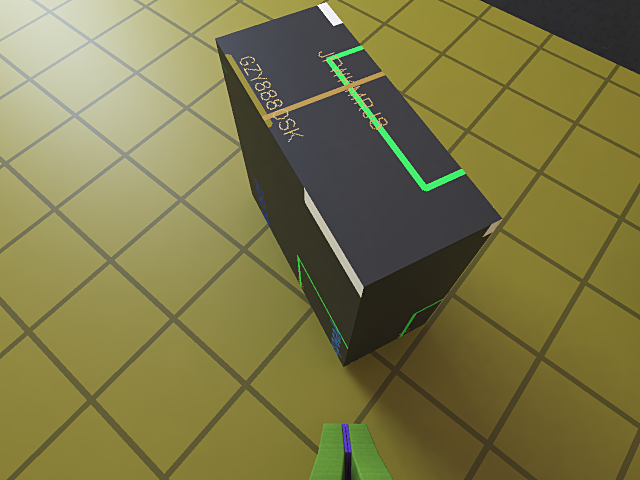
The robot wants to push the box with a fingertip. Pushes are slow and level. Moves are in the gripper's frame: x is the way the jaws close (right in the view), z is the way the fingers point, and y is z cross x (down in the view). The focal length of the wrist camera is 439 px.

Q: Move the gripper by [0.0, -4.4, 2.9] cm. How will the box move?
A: It slides along with almost no turn.
